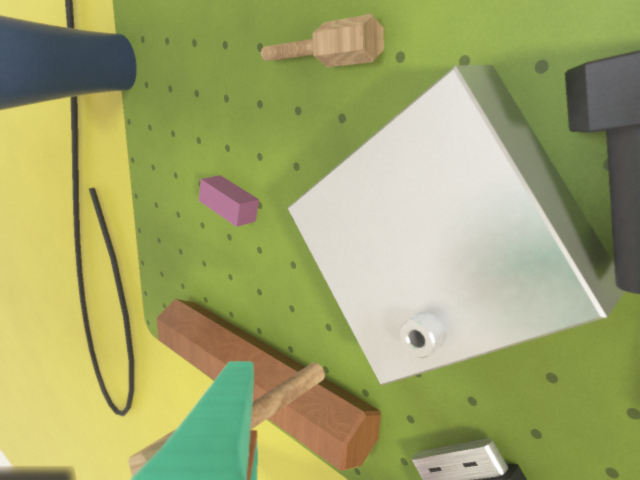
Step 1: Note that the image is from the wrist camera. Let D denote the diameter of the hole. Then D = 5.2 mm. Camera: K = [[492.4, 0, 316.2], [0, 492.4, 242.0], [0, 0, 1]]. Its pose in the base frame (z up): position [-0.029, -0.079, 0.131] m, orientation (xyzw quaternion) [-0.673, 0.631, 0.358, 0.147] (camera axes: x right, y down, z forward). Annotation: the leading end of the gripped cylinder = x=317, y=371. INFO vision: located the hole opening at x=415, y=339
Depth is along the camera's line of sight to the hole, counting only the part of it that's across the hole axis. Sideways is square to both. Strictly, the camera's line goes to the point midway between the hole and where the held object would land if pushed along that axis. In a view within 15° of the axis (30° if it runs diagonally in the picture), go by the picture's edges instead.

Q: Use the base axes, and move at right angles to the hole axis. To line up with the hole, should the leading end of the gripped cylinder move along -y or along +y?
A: -y
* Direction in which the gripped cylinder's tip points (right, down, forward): [0.66, -0.26, 0.71]

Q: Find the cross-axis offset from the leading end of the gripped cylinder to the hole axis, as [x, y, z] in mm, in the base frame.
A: [-0.3, -10.4, 0.0]

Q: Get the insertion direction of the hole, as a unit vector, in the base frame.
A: [0.00, 0.00, -1.00]

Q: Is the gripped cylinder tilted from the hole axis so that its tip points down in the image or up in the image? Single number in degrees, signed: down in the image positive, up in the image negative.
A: 0
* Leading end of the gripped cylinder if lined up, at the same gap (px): x=351, y=387
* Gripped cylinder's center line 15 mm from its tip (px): x=272, y=401
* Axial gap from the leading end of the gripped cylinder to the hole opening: 28.0 mm
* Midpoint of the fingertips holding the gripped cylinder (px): x=244, y=407

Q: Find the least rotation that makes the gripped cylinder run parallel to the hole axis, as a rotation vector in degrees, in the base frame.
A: [-1, 0, 0]

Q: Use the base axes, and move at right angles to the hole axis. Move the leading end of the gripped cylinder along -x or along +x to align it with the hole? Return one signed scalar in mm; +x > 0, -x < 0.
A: -0.3

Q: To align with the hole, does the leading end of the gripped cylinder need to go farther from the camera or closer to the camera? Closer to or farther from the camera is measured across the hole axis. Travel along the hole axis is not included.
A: Closer

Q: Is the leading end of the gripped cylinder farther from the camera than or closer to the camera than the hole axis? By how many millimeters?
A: 7.3 mm farther
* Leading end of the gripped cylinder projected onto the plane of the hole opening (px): x=383, y=328
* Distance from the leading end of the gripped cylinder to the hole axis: 10.4 mm
